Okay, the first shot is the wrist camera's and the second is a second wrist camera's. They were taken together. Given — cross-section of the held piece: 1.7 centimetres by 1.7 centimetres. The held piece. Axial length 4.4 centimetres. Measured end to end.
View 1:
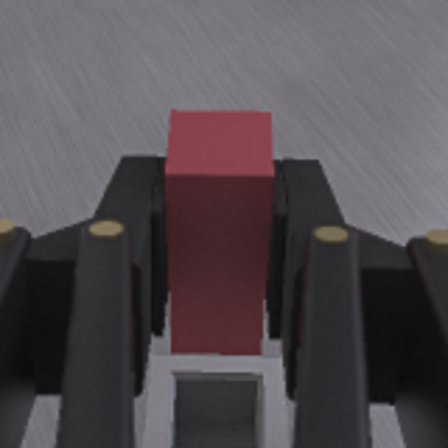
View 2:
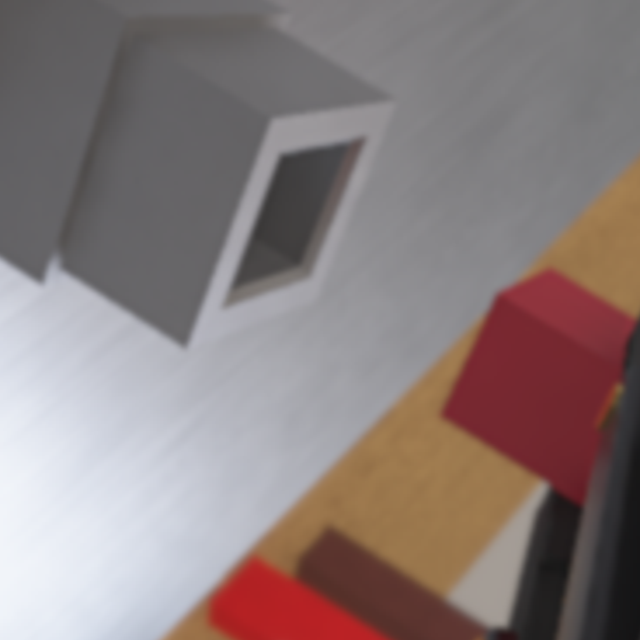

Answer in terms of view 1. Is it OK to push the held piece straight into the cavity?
Yes. It's lined up and straight, so slide it straight in.
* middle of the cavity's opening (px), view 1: (216, 410)
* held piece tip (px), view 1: (216, 321)
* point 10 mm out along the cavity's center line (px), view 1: (216, 381)
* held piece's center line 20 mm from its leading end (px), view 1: (218, 247)
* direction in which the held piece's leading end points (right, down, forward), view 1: [0.01, 0.71, 0.70]
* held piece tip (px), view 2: (495, 339)
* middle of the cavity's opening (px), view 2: (296, 220)
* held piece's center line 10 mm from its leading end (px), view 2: (565, 382)
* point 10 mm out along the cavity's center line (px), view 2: (364, 262)
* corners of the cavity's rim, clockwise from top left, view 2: (282, 160), (359, 144), (308, 271), (229, 299)
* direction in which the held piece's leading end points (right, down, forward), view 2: [-0.85, -0.52, 0.09]
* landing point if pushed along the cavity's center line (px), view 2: (298, 217)
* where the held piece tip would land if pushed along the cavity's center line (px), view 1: (214, 408)
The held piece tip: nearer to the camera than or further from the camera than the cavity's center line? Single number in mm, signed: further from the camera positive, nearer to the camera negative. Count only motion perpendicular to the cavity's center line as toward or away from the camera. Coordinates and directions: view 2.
0.2
